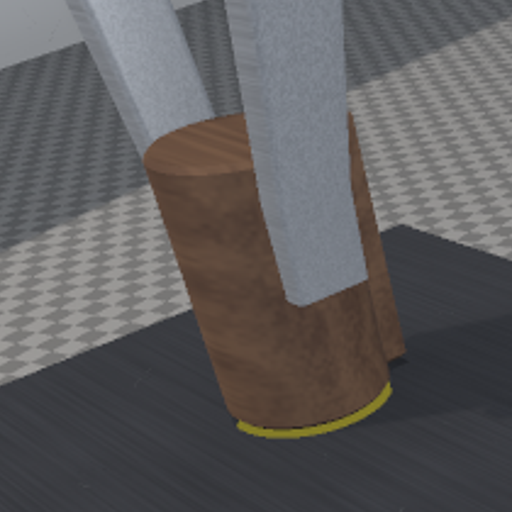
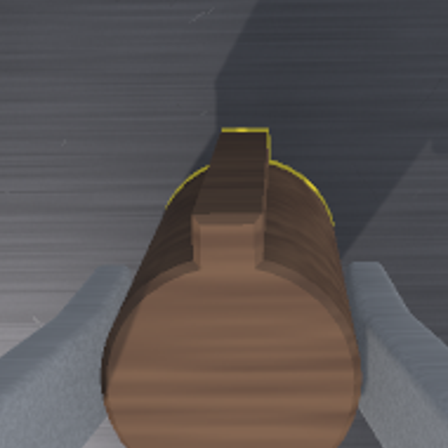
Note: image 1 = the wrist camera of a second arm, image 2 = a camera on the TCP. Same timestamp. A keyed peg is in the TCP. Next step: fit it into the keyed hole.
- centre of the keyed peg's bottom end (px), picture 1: (309, 391)
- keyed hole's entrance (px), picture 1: (311, 396)
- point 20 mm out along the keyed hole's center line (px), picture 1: (287, 315)
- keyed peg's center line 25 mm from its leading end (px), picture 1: (280, 288)
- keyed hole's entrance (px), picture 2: (247, 243)
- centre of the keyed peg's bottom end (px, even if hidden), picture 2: (246, 245)
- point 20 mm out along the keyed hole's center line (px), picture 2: (243, 279)
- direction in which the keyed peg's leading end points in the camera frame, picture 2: [0.00, -0.16, 0.99]
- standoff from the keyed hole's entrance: 1.2 mm
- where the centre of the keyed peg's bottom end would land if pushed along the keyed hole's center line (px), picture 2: (247, 243)
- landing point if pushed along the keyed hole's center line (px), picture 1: (311, 396)

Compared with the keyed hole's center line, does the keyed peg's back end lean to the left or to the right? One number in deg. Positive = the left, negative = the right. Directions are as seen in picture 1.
0

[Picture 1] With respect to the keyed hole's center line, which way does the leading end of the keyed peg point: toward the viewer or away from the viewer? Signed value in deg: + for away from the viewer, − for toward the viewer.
0

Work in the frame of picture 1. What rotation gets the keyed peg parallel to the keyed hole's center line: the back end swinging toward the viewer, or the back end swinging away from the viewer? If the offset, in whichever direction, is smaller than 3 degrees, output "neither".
neither
